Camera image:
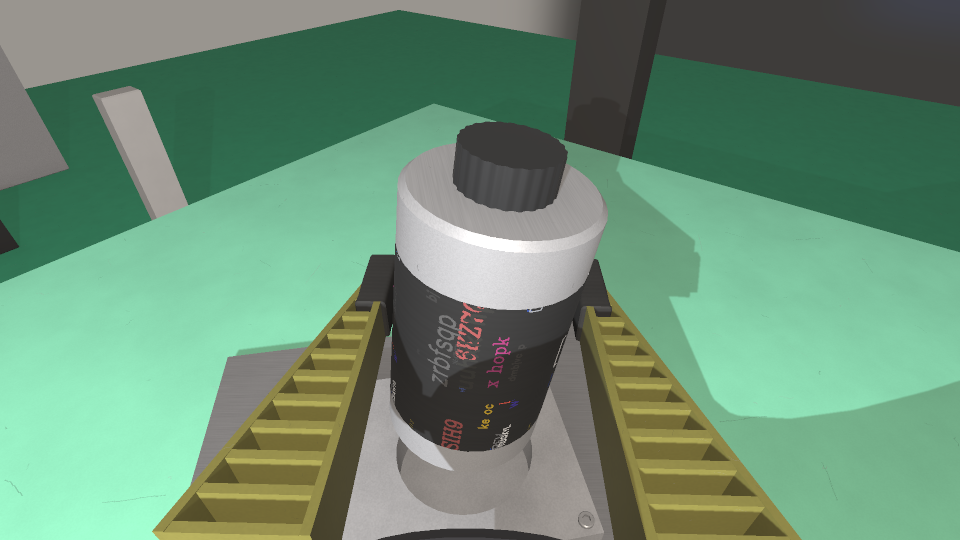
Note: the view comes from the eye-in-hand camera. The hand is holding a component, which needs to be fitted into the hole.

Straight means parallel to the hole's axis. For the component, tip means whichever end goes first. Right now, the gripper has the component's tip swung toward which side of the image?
Left
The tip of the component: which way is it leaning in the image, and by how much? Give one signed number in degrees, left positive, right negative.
7°
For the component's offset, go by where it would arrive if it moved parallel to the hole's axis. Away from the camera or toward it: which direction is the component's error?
Toward the camera.
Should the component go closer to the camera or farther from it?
Farther
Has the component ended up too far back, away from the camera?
No
